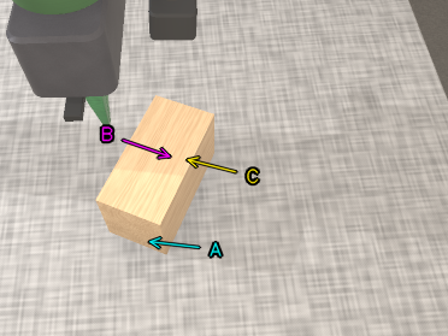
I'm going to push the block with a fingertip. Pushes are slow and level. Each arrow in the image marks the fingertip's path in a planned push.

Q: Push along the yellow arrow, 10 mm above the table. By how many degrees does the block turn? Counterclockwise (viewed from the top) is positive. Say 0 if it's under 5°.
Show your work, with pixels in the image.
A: The push goes from (235, 171) to (188, 159).
In the image, it goes mostly left.
The center of mass is at (161, 174). Projected to the push's height, it's at (163, 185).
The push's line passes above the center of mass.
Pushing left, above the center of mass, turns it counterclockwise.
Answer: 20
